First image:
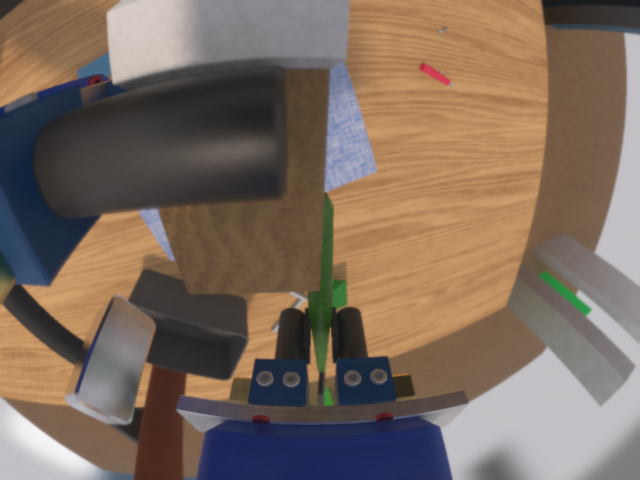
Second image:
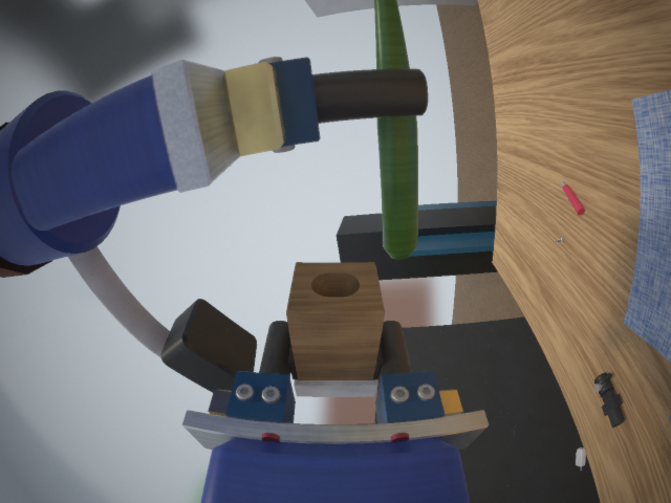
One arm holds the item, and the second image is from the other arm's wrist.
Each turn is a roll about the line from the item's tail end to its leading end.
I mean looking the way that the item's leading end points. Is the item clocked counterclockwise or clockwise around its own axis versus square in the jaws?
Counterclockwise
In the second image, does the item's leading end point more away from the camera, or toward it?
Away
